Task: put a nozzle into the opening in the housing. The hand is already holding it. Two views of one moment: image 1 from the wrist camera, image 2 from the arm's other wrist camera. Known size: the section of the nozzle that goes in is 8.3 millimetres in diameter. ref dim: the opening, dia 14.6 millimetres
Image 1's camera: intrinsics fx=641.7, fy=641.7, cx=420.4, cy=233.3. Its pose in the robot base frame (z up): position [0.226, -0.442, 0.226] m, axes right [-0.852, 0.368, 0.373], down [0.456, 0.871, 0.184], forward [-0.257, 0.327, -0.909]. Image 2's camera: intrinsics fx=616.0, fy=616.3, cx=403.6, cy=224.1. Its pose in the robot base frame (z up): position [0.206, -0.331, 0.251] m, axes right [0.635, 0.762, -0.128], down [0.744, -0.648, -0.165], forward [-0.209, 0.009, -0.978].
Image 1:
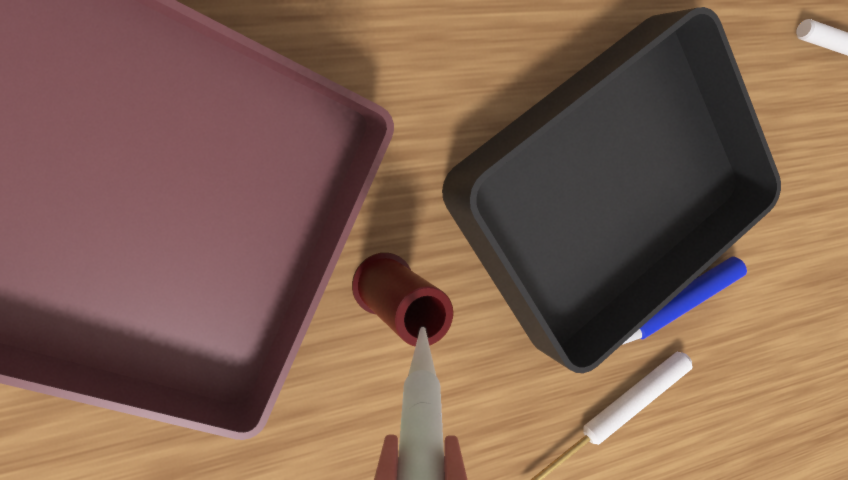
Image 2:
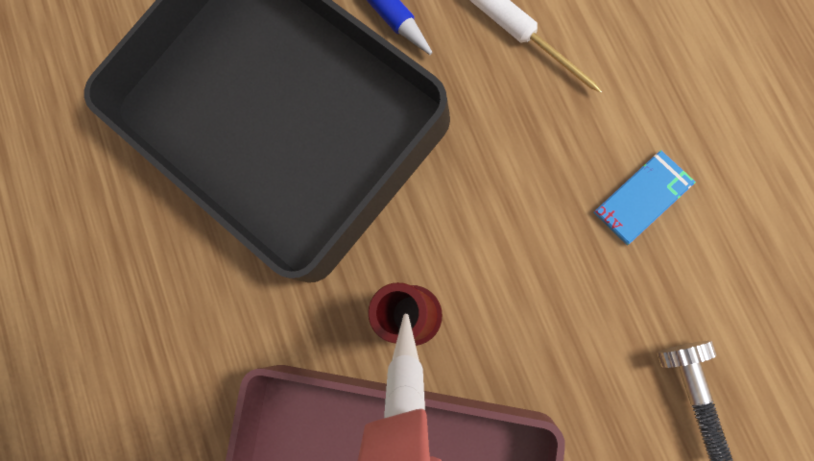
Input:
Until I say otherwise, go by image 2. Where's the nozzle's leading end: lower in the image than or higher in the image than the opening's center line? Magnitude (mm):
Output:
1 mm lower
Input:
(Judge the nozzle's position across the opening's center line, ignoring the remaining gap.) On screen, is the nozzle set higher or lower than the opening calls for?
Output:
lower
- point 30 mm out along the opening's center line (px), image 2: [383, 310]
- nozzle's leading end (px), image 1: [422, 329]
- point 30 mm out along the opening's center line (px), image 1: [465, 349]
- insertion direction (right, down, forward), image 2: [0.13, 0.16, 0.98]
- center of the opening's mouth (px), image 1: [425, 317]
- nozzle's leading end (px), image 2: [405, 316]
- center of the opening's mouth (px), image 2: [397, 312]
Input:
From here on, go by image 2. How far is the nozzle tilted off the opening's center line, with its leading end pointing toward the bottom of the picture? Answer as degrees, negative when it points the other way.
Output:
-21
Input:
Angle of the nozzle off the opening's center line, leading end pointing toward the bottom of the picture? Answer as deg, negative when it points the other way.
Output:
-21
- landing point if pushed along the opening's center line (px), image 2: [407, 316]
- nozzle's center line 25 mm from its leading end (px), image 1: [422, 360]
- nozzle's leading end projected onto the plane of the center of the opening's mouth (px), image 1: [419, 326]
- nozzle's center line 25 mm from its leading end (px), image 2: [405, 346]
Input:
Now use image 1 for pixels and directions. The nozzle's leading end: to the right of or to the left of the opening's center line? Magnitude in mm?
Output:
2 mm left
